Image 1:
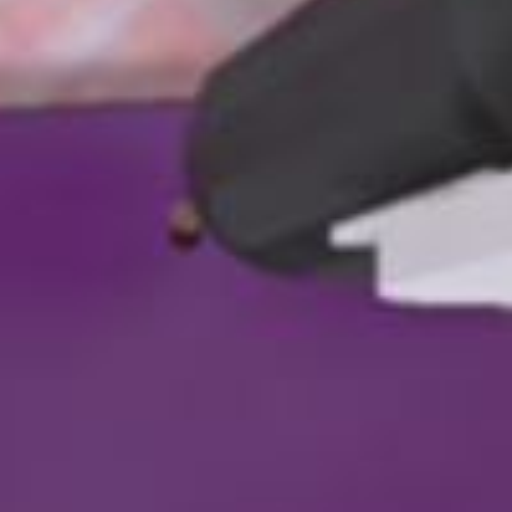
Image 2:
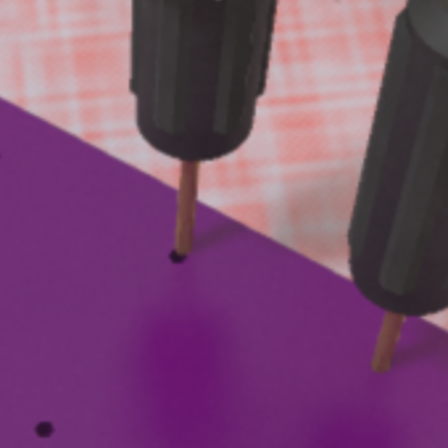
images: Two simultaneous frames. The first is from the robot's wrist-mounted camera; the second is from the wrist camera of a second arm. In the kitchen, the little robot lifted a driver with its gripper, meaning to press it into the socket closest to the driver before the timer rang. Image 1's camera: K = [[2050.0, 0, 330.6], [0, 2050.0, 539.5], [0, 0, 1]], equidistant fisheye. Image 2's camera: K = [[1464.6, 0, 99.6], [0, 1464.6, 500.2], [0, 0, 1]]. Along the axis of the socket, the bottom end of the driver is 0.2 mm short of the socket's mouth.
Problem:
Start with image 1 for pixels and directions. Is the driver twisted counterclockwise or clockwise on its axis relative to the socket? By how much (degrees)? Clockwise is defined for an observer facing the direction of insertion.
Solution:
Unclear from this view: probably between 22 deg clockwise and 14 deg counterclockwise. I'd look again from closer, or from another side.
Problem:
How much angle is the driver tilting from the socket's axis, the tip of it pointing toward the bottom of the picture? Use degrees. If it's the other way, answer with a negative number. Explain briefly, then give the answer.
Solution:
Tip at (185, 215)
50 mm back along its center line: (354, 131)
If it were straight, that would be at (360, 165)
The difference has a component of 34.3 px toward the top of the picture
At about 13.03 px/mm, that's 34.3 / 13.03 = 2.6 mm
Its rear end leans asin(2.6 / 50) = 3° that way, so its tip points toward the bottom of the picture
So: +3
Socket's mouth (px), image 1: (185, 233)
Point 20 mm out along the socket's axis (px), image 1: (245, 218)
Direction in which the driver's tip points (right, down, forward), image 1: [-0.32, -0.02, 0.95]
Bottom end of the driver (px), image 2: (183, 248)
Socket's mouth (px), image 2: (178, 256)
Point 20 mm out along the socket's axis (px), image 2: (181, 191)
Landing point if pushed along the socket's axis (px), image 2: (183, 249)
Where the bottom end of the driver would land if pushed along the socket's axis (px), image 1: (184, 215)
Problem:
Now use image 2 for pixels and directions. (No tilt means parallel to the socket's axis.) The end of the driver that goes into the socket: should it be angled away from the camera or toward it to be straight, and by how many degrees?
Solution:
Away from the camera, 3°
